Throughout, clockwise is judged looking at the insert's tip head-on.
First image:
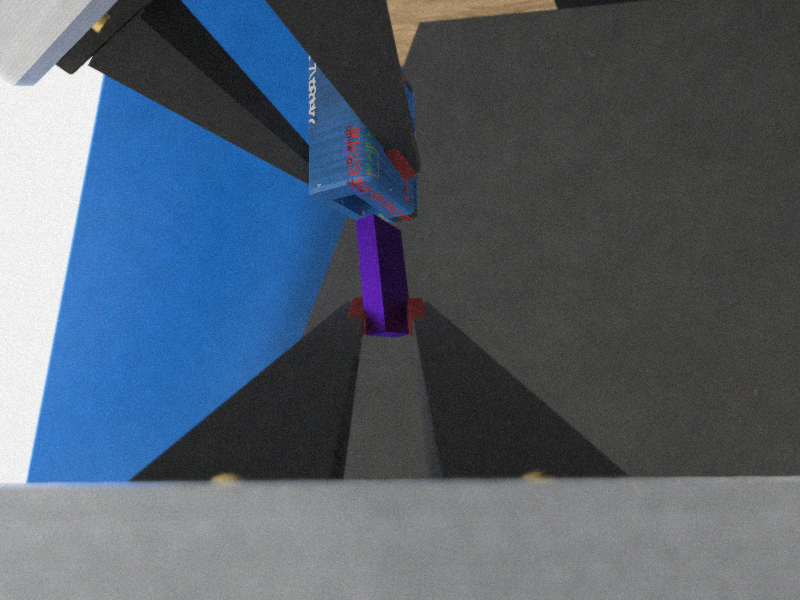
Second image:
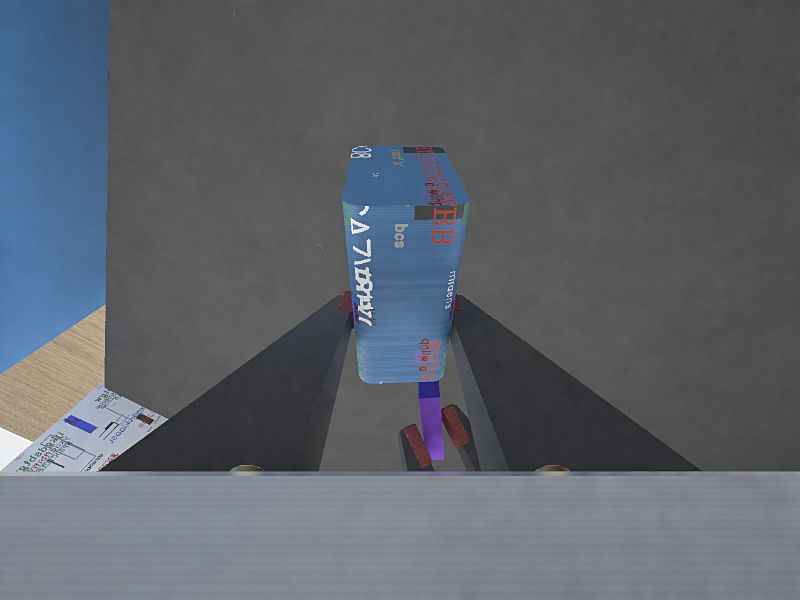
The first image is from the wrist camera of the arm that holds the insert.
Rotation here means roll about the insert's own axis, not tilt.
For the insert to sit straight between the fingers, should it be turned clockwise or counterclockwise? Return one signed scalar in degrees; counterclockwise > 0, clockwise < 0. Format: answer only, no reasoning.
32
